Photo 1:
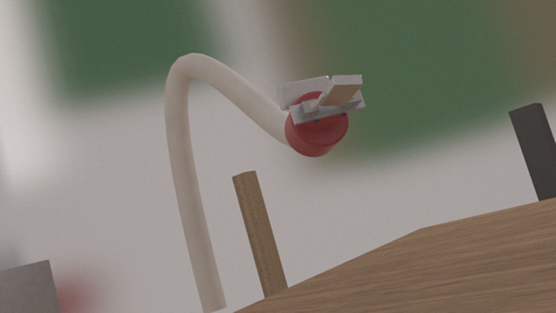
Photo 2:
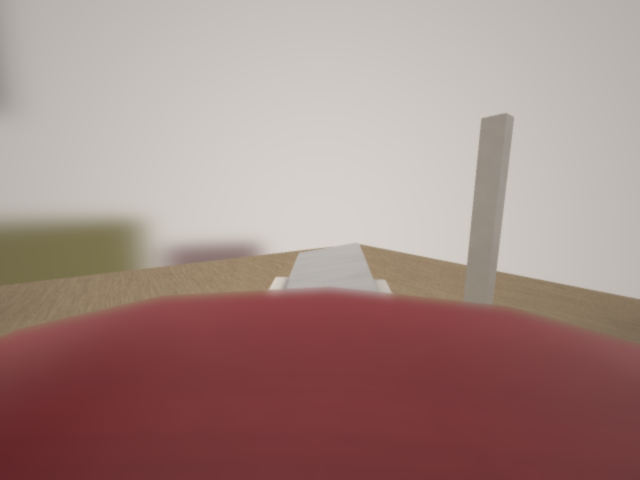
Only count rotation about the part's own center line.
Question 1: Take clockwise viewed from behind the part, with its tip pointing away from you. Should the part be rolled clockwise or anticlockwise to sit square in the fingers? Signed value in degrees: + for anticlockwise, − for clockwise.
-12

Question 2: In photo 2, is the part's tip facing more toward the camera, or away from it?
Away
